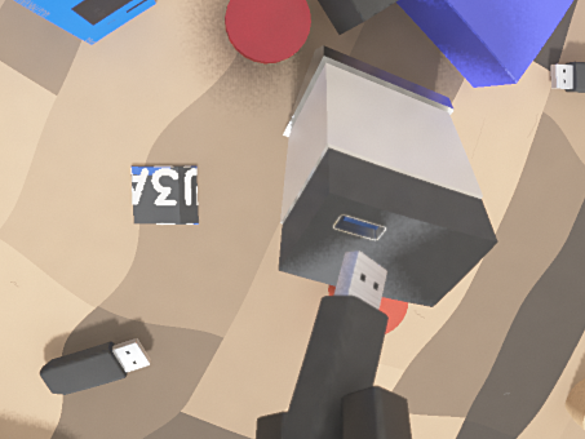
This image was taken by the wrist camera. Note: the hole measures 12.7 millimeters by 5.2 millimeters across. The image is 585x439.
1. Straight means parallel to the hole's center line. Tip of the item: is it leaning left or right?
Right.
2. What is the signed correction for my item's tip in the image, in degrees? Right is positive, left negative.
-16°
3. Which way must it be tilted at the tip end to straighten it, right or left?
left
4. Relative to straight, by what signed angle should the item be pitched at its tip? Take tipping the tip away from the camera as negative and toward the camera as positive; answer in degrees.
-15°
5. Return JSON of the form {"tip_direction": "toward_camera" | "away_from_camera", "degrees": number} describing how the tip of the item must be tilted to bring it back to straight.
{"tip_direction": "away_from_camera", "degrees": 15}
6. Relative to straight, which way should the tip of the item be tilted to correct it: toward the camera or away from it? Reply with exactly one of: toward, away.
away
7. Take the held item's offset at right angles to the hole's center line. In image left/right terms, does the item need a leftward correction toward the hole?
Yes
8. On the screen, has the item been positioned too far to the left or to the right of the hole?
It has been positioned too far to the right.
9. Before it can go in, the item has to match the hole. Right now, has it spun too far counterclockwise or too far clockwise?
clockwise
